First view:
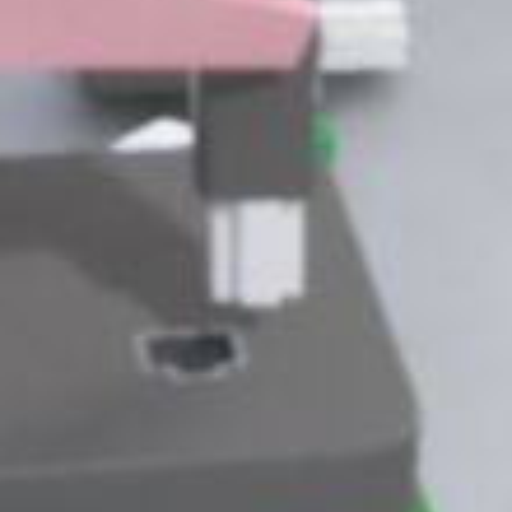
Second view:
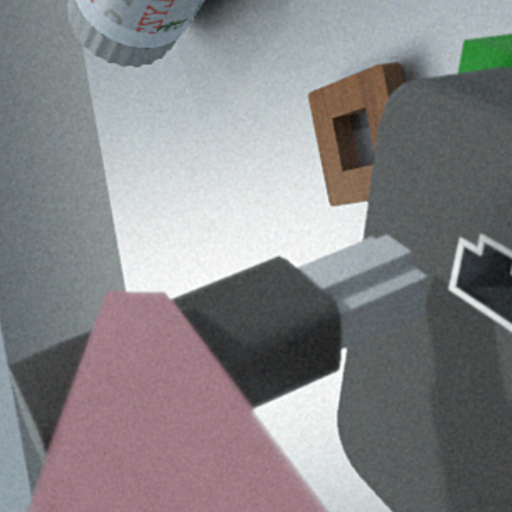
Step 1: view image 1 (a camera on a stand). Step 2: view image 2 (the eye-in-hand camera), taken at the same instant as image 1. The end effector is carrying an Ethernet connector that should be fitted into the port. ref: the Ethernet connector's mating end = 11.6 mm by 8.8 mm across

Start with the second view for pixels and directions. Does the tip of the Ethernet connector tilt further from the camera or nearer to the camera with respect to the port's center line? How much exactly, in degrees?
6° nearer
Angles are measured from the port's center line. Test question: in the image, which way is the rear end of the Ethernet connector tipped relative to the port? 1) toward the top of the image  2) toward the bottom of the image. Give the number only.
2
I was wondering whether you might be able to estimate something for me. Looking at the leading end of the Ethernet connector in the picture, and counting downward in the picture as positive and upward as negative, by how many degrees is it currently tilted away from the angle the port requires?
-8°
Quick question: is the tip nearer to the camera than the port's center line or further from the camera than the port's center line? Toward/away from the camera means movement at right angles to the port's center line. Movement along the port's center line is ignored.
Further
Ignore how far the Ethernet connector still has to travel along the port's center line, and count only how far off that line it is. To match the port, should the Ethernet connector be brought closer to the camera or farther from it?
Closer
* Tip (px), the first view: (254, 289)
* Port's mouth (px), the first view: (190, 349)
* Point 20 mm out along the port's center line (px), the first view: (194, 223)
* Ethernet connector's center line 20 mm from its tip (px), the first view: (253, 148)
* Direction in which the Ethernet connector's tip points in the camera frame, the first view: [0.04, 0.93, 0.37]
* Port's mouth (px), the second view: (491, 286)
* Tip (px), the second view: (399, 273)
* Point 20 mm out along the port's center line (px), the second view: (370, 316)
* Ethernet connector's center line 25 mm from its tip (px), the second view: (247, 337)
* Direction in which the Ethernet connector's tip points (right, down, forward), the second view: [0.91, -0.33, 0.23]
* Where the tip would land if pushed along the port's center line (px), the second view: (446, 262)
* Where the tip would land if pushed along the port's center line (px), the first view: (252, 343)
